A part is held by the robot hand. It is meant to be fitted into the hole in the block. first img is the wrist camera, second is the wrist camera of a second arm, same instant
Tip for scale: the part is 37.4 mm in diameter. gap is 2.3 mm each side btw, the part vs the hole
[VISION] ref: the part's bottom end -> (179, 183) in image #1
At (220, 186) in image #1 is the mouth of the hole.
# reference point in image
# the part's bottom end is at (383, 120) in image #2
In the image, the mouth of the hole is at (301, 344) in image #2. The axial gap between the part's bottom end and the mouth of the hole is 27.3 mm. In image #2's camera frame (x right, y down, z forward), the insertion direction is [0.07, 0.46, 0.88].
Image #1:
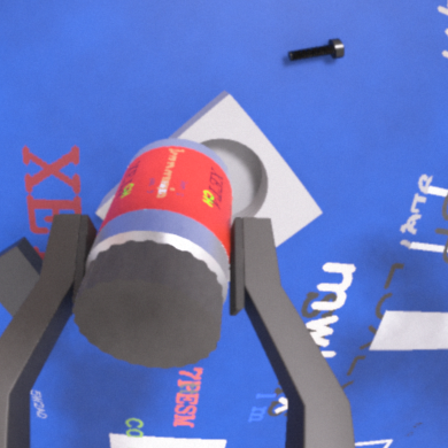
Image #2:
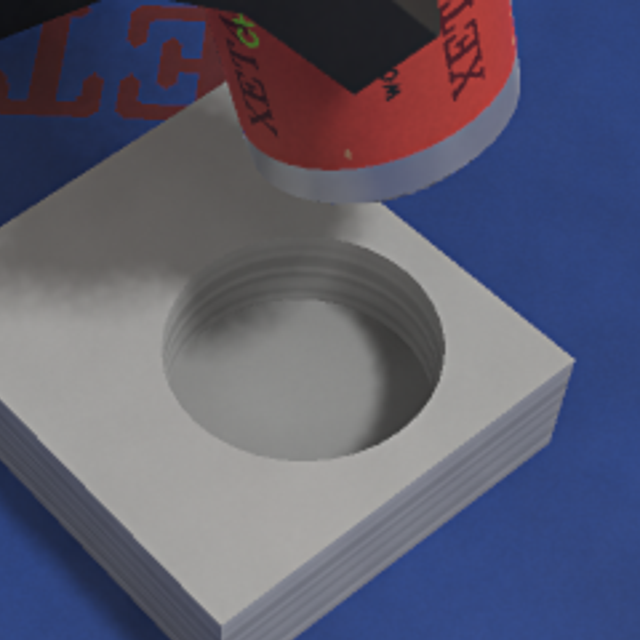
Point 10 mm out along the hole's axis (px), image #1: (222, 194)
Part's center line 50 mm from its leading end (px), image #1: (153, 290)
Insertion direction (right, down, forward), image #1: [0.03, -0.53, 0.85]
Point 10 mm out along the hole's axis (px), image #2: (304, 300)
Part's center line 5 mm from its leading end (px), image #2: (376, 90)
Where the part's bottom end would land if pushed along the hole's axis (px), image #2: (368, 255)
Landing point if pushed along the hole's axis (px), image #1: (179, 163)
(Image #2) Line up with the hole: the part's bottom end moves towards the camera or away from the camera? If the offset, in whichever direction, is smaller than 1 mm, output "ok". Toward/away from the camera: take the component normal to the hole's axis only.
Towards
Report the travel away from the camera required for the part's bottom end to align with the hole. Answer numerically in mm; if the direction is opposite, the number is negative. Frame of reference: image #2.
-17.8
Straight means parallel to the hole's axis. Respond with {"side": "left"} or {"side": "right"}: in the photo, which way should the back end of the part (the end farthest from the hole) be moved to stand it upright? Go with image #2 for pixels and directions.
{"side": "right"}
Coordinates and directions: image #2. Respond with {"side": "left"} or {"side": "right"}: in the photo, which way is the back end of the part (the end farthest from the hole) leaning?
{"side": "left"}
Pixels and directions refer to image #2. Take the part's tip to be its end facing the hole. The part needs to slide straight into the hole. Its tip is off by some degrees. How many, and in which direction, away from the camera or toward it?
6 degrees, toward the camera.
